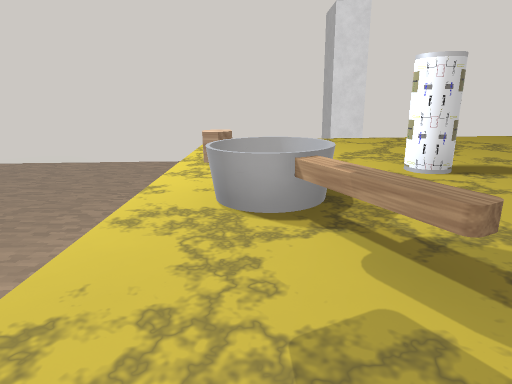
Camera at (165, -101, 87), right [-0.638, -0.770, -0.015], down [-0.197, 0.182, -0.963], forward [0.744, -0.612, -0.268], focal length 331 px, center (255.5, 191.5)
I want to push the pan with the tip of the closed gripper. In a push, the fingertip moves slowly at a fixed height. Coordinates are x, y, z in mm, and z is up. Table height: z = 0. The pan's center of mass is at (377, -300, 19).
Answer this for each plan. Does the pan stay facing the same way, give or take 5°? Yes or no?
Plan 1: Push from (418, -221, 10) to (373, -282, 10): No
